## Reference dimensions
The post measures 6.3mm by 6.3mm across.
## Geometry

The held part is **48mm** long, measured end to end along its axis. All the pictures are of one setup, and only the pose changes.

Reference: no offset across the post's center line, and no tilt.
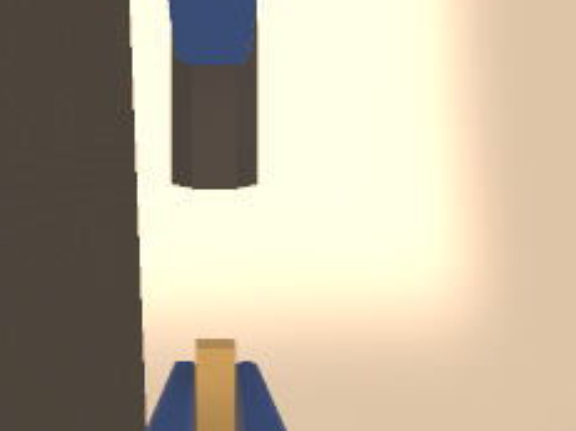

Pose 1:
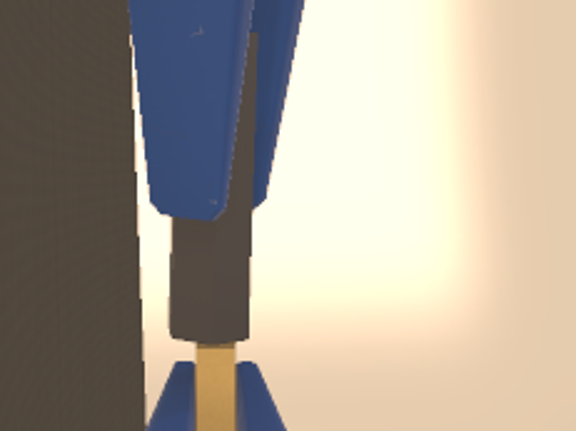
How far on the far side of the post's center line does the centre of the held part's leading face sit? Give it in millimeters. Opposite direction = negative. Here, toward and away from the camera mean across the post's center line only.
-3.2
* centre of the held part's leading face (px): (207, 334)

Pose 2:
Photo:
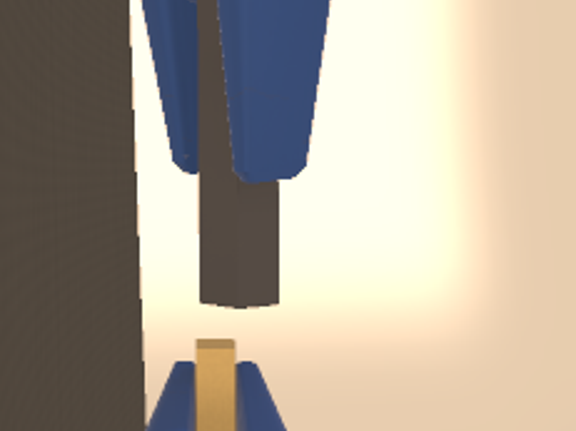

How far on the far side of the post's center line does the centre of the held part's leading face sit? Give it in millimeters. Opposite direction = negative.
-5.7
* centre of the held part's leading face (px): (239, 299)

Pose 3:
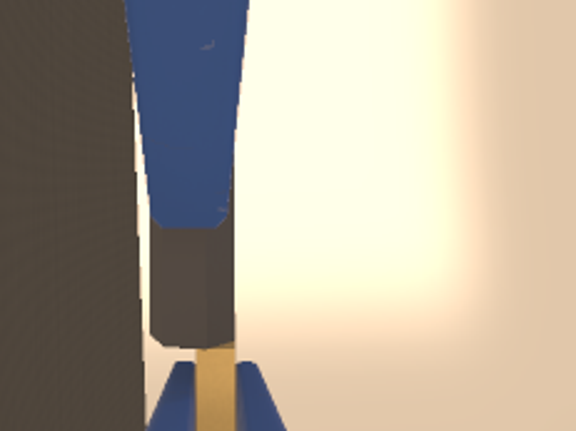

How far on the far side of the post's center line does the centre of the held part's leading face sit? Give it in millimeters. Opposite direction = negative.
0.0
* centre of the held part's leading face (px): (192, 339)

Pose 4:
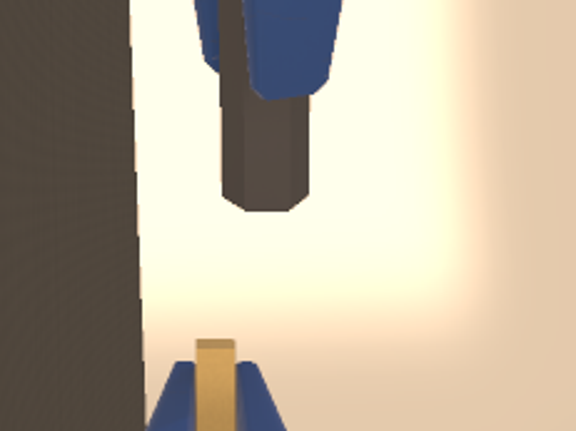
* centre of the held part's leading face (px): (265, 197)

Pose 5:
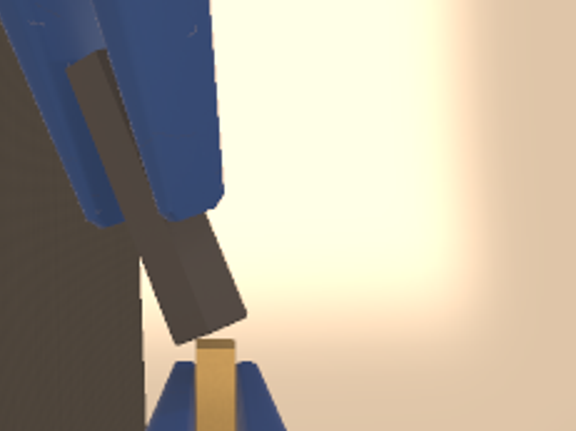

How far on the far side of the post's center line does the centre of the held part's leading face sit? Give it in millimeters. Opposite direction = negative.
-2.9
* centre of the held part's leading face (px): (212, 330)

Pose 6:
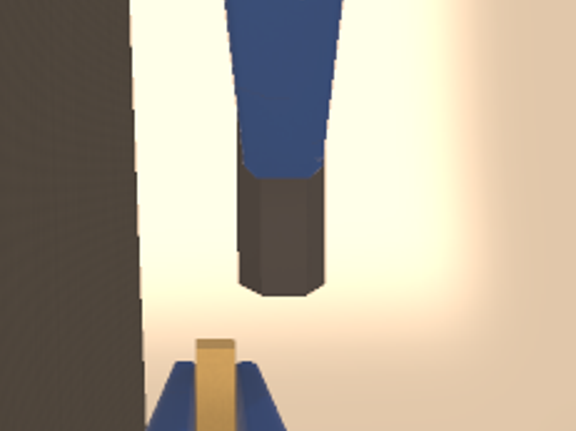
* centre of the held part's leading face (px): (281, 285)

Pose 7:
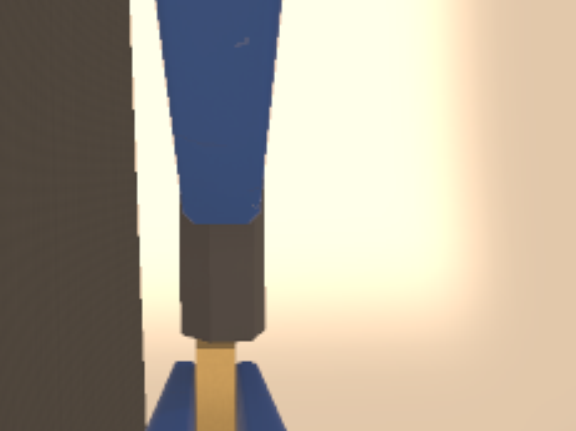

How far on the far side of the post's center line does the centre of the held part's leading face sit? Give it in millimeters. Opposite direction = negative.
-0.6
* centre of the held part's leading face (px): (223, 333)
